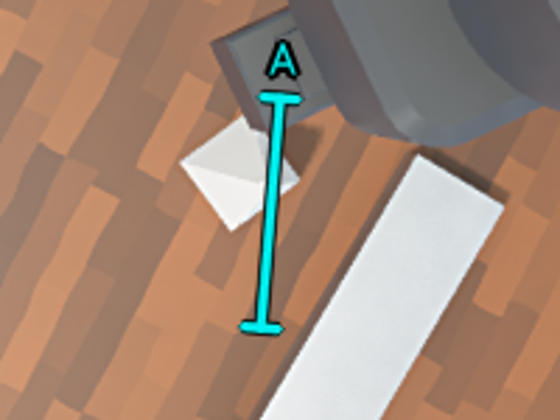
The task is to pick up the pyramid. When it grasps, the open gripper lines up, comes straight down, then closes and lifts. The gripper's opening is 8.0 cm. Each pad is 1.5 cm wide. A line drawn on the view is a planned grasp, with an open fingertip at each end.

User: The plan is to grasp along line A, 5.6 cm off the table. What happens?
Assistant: It's held firmly, and lifts cleanly.
